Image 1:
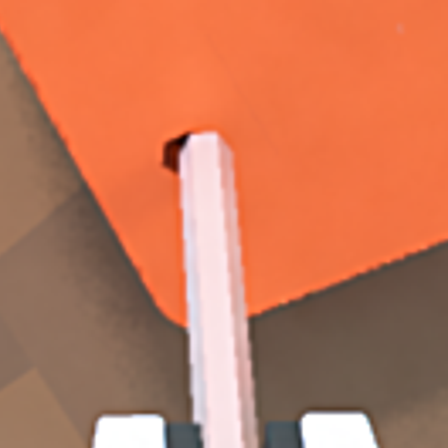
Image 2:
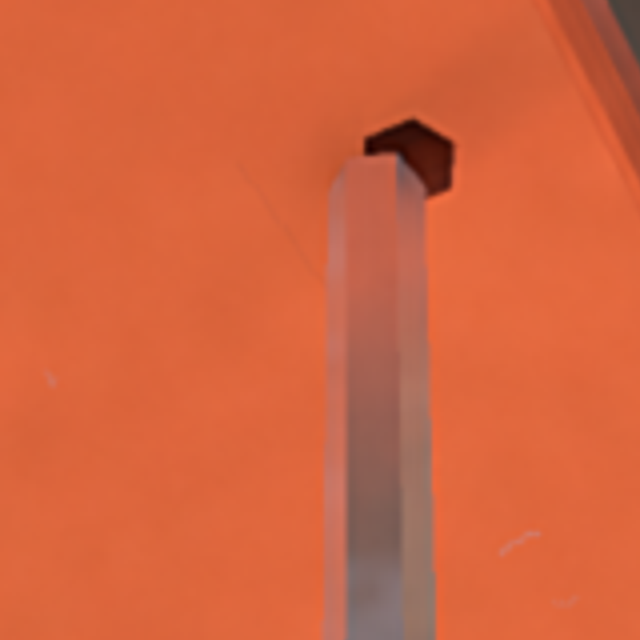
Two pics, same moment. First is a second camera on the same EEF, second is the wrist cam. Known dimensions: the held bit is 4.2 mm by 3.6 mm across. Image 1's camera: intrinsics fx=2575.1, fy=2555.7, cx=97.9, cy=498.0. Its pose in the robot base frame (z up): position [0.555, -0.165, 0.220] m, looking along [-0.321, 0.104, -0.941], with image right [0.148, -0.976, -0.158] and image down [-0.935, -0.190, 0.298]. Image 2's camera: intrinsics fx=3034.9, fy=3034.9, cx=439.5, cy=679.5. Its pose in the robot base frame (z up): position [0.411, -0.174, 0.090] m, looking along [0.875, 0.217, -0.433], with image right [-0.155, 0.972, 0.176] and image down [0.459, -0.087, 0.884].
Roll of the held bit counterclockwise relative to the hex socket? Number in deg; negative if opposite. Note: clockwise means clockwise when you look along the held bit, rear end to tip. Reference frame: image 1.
-20
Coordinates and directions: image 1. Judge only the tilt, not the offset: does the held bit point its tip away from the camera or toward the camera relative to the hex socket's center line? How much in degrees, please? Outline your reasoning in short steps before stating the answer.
If it were straight, the held bit would be seen about 32° from end-on
It's seen about 28° from end-on
Its rear end leans 32 - 28 = 4° toward the camera, so its tip points away from the camera
=> 4° away
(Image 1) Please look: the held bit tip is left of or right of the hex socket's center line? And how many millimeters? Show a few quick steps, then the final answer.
Tip at (205, 152), hex socket at (187, 155)
Gap along the axis ≈ 0.7 mm
Pushed straight in, it lands at (205, 147)
Its miss has a component of 18.3 px right
Scale that way ≈ 12.38 px/mm
Offset = 18.3 / 12.38 = 1.5 mm
=> 1.5 mm right
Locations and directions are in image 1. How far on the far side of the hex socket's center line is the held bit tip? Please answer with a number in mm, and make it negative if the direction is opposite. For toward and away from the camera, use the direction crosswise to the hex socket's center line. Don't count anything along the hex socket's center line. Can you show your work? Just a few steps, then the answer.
Image 1: tip at (205, 152), hex socket at (187, 155)
Image 2: tip at (376, 186), hex socket at (409, 163)
Let g be the gap along the axis, d the offset away from image 1's camera, and s the offset to the right in image 1
s ≈ 1.5 mm
In image 1 it looks -0.1 mm out along the axis: 0.53 g + 0.85 d - 0.01 s = -0.1
In image 2 it looks 1.0 mm out along the axis: 0.53 g - 0.84 d + 0.1 s = 1.0
Solving: g = 0.7 mm, d = -0.6 mm
=> -0.6
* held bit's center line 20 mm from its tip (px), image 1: (214, 279)
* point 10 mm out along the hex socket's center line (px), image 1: (193, 223)
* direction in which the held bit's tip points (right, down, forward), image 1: [0.00, -0.59, 0.81]
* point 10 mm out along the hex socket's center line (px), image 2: (407, 296)
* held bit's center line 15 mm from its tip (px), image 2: (377, 414)
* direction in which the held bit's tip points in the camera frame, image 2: [-0.02, -0.71, 0.70]
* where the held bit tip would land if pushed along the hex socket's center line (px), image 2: (376, 177)
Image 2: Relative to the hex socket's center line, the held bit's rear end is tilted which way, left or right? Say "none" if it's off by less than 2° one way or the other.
none
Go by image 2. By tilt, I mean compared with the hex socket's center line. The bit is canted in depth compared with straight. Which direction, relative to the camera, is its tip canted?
Toward the camera
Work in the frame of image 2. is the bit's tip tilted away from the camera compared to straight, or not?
no
